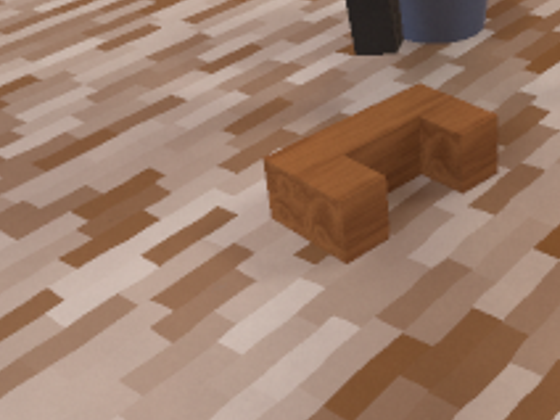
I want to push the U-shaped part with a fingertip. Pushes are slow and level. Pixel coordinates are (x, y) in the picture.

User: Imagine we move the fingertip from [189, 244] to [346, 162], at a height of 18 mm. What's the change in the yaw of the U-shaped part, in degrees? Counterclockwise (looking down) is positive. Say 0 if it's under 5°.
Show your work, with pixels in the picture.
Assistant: In the picture, it goes mostly right.
The center of mass is at [380, 162]. Projected to the push's height, it's at [378, 145].
The push's line passes through the center of mass.
Pushing right, through the center of mass, slides it with almost no turn.
Answer: 0
